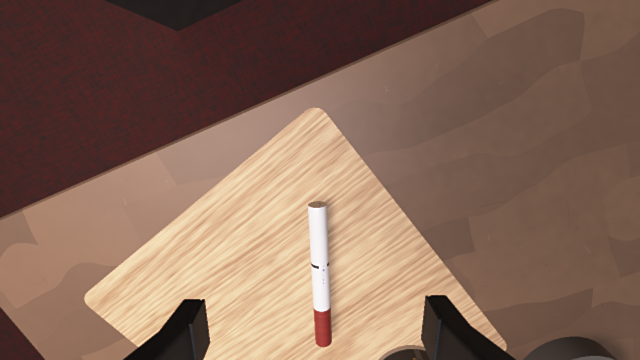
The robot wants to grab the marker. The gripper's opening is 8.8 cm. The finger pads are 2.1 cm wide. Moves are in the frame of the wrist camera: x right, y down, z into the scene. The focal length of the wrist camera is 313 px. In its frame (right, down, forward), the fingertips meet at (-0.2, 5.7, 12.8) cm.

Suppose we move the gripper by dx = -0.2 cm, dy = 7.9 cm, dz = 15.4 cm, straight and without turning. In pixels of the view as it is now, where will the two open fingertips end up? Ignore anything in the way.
(266, 331) and (364, 329)

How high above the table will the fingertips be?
2.1 cm

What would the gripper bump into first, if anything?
Nothing

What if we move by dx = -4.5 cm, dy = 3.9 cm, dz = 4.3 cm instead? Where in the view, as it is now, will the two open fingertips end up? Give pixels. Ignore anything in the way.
(154, 357) and (315, 353)

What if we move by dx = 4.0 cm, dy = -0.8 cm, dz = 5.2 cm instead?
(309, 265) and (461, 263)
